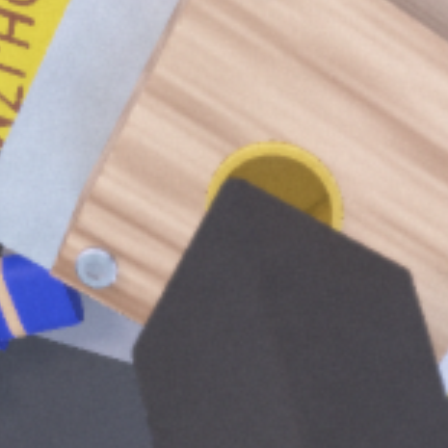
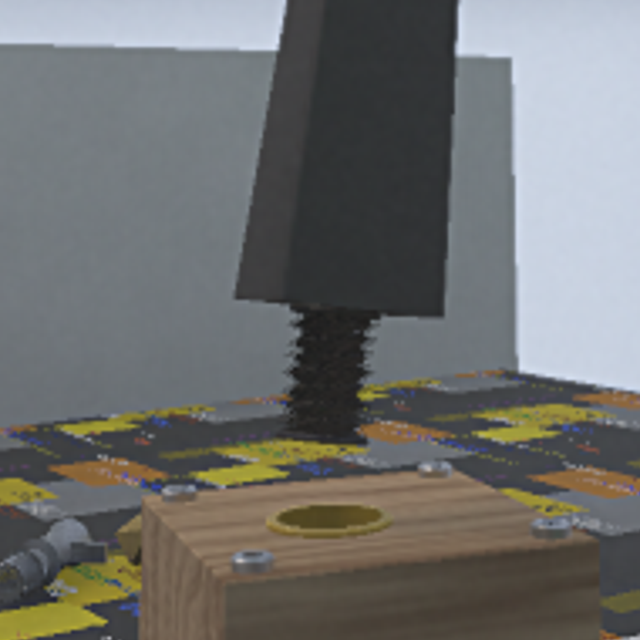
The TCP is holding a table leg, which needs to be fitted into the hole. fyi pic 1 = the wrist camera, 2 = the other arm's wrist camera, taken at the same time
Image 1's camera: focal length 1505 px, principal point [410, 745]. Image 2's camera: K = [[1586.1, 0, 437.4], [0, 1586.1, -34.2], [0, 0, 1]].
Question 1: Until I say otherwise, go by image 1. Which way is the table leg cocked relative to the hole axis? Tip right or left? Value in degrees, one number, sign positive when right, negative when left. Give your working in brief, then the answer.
Tip at [254, 248]
50 mm back along its center line: [301, 429]
If it were straight, that would be at [228, 426]
The difference has a component of 72.8 px right
At about 8.56 px/mm, that's 72.8 / 8.56 = 8.5 mm
Its rear end leans asin(8.5 / 50) = 10° that way, so its tip points left
Answer: -10
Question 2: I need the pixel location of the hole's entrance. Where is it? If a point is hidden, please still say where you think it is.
[274, 213]
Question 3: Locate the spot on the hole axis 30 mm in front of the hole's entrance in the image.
[263, 303]
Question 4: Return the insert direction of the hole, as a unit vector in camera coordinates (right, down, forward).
[-0.02, -0.66, 0.75]
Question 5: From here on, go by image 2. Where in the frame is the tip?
[321, 441]
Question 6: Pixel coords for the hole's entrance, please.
[329, 516]
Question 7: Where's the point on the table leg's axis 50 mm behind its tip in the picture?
[355, 134]
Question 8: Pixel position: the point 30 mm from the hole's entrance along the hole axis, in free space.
[328, 327]
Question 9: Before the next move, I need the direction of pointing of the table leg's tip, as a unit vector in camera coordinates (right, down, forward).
[-0.10, 0.97, -0.24]
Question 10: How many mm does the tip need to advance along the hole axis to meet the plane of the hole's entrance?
12.2 mm
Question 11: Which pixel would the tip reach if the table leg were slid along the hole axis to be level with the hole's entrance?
[321, 519]
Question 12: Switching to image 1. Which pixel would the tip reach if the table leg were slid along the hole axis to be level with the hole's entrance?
[259, 214]
